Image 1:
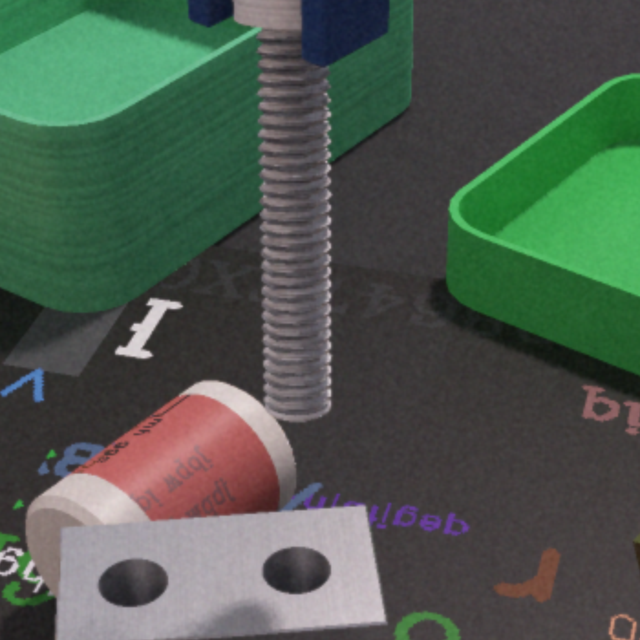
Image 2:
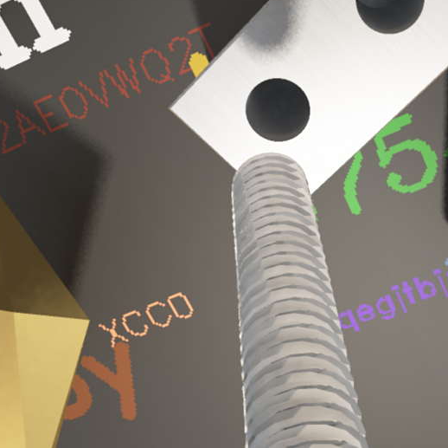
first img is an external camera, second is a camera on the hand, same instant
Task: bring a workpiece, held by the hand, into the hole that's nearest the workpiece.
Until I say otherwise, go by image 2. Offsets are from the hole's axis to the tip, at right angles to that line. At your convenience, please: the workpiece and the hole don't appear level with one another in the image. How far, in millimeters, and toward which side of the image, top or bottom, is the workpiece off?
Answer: Toward the bottom, 3 mm

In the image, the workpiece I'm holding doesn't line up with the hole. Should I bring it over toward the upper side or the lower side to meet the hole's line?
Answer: upper

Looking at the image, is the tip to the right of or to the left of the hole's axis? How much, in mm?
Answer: 1 mm right

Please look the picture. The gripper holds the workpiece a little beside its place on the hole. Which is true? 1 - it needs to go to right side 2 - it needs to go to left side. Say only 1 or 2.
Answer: 2

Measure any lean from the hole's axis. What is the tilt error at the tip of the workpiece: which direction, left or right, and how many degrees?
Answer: Left, 8.4°

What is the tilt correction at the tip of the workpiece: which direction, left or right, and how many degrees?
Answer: Right, 8.4°

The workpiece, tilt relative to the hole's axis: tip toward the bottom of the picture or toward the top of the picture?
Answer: up

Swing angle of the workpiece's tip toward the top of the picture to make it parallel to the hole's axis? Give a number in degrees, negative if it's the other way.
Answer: -10.9
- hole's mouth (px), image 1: (296, 570)
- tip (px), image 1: (297, 408)
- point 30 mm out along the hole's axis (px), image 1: (293, 445)
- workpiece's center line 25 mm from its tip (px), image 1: (296, 273)
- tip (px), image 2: (269, 184)
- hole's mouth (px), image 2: (277, 110)
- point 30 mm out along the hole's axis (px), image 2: (263, 154)
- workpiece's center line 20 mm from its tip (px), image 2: (280, 259)
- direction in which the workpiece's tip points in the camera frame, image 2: [-0.15, -0.53, 0.83]
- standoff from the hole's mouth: 36 mm
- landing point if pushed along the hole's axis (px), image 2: (285, 125)
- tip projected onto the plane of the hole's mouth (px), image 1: (301, 558)
